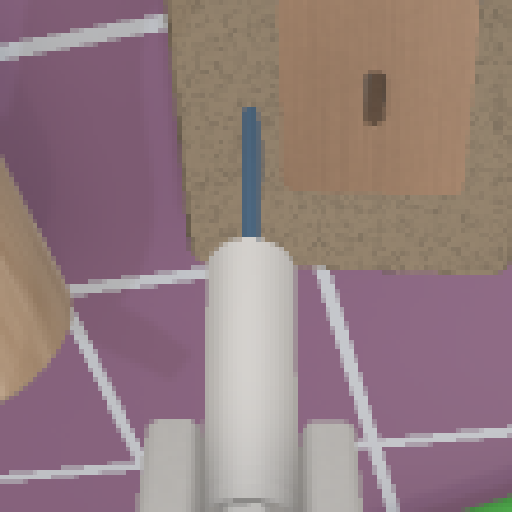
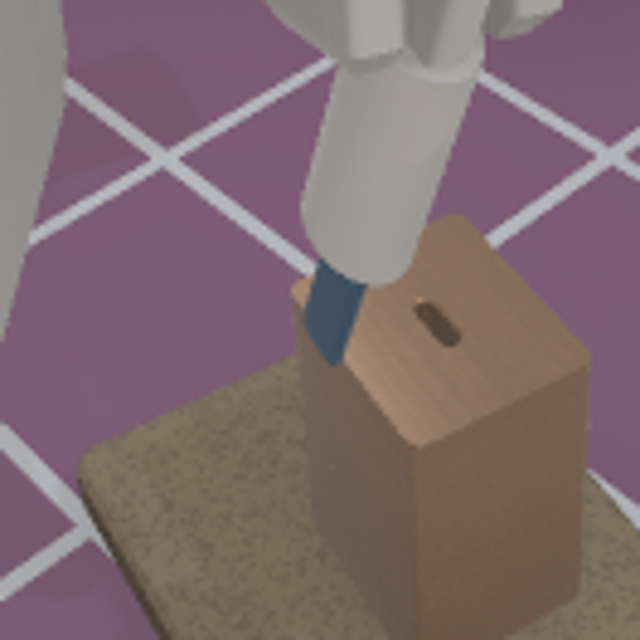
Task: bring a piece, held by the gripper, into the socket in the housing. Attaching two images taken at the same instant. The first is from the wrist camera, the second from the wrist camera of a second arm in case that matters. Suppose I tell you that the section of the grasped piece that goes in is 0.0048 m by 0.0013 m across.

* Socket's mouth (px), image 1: (375, 100)
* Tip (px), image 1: (252, 123)
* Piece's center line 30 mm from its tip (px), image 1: (250, 458)
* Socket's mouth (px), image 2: (437, 322)
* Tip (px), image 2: (321, 339)
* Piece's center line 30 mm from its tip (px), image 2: (404, 77)
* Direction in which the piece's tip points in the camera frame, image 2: [-0.21, 0.67, 0.71]
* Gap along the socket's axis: 3.7 mm
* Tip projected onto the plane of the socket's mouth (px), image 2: (324, 375)
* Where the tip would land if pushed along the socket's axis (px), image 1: (257, 97)

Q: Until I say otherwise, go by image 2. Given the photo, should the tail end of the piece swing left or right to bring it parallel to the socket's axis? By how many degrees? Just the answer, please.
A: Left, 12.5°

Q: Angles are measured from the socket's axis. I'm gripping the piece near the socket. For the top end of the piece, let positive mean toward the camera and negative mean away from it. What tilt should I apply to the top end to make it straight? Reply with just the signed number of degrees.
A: -12.5

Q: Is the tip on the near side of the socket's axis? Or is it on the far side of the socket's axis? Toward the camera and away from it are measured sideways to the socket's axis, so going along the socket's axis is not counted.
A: Near side

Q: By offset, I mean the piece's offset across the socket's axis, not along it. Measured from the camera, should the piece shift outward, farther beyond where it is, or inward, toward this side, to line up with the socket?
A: Outward

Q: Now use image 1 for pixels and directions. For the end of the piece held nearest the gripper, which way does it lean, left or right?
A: right

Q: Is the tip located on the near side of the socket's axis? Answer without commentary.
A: No

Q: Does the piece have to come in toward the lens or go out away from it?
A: in
